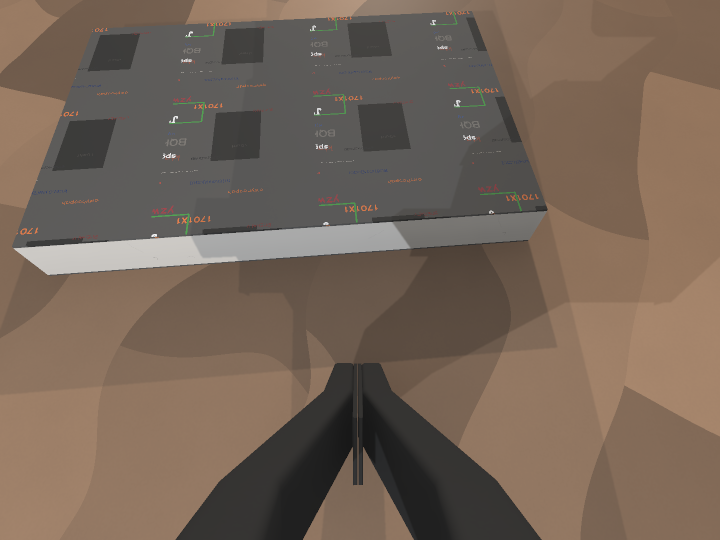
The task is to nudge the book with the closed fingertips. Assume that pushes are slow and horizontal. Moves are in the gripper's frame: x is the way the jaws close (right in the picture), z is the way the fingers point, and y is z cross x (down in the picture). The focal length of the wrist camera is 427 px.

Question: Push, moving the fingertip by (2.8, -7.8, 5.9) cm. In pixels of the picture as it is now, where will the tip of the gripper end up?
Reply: (419, 166)

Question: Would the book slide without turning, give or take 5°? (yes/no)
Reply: no
